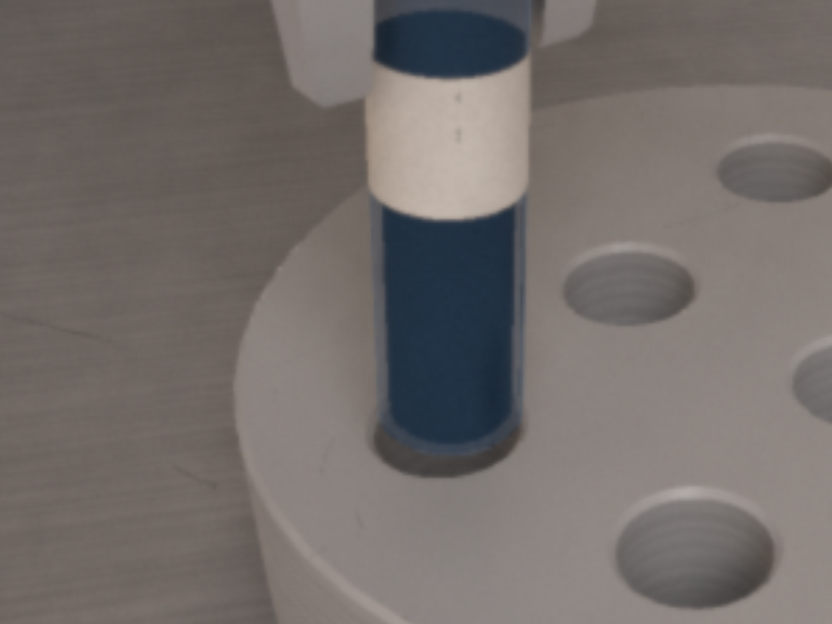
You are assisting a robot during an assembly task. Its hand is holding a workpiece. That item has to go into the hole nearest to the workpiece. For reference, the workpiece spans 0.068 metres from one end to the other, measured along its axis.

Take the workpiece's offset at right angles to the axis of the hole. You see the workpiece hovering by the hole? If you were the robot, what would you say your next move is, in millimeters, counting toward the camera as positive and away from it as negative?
-10 mm
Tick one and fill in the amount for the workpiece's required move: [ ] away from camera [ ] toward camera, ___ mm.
Away from camera, 10 mm
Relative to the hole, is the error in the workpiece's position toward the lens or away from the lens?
Toward the lens
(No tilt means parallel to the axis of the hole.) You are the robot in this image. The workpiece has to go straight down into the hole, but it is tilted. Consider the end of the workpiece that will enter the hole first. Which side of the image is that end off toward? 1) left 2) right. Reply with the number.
1
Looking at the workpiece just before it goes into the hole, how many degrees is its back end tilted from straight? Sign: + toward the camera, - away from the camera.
-2°
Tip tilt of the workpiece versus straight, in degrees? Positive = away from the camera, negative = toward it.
-2°
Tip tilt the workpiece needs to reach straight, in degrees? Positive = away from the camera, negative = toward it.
+2°
